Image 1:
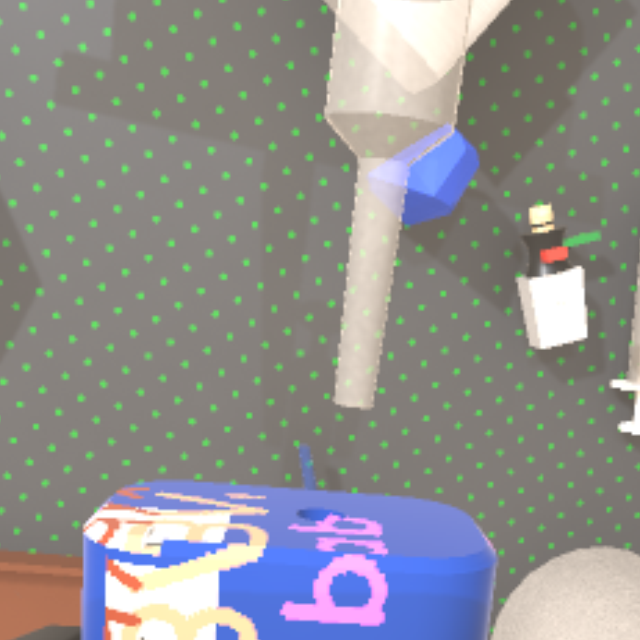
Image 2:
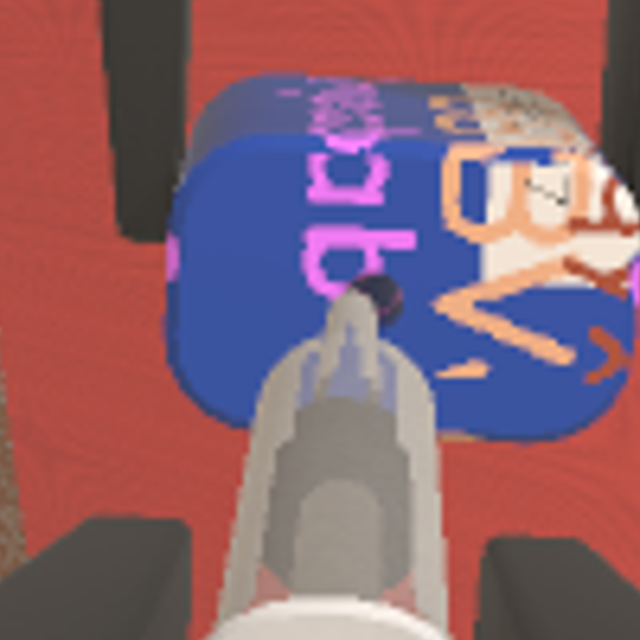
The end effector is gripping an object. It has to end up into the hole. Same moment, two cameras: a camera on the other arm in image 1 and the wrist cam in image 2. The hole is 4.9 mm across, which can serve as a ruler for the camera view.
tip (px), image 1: (353, 404)
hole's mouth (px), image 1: (321, 515)
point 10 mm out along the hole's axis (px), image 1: (329, 412)
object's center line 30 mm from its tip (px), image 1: (398, 55)
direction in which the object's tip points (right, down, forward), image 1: [-0.12, 0.97, 0.22]
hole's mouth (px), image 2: (372, 302)
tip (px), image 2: (352, 314)
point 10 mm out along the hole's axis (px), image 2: (377, 337)
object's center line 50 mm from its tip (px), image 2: (336, 575)
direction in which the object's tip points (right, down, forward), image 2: [-0.06, -0.21, 0.98]
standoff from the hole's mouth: 11.2 mm
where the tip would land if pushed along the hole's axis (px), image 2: (348, 277)
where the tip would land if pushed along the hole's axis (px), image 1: (343, 521)

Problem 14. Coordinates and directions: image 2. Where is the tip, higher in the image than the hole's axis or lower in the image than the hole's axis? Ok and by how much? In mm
higher, 2.1 mm

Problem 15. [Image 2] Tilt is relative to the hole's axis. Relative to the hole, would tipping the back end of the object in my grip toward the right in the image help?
Yes

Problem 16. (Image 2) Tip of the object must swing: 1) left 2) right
1
